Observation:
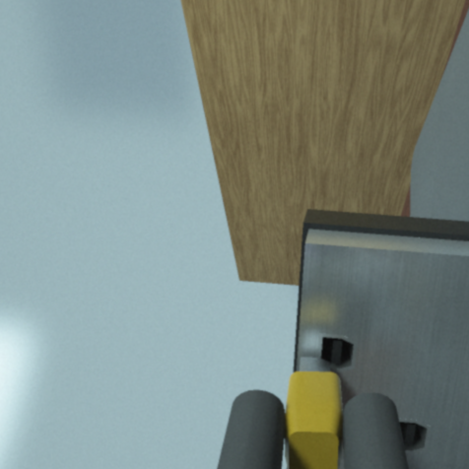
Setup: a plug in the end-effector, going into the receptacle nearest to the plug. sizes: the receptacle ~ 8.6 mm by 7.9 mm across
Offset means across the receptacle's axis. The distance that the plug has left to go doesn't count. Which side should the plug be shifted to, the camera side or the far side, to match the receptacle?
The camera side, 4.1 mm.
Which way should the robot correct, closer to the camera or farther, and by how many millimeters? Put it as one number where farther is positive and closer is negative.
-4.1 mm
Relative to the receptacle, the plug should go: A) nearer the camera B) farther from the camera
A
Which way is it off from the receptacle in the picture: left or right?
Left
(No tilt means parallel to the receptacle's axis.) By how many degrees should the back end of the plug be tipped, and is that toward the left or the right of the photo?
1.6°, toward the left.
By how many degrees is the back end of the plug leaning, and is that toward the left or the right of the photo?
1.6°, toward the right.
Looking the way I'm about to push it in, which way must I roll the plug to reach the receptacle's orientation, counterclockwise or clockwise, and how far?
Clockwise, 3.3°.
